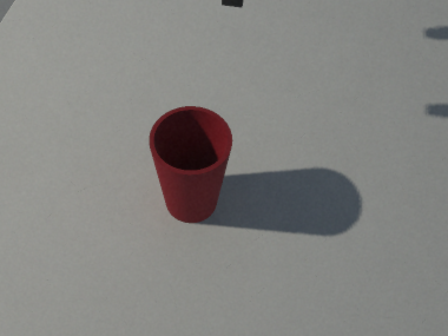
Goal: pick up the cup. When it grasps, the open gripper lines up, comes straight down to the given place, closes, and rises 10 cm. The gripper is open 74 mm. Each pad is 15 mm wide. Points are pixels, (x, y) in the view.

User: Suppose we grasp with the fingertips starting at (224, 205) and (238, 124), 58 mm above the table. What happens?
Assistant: It slips out as the fingers close.
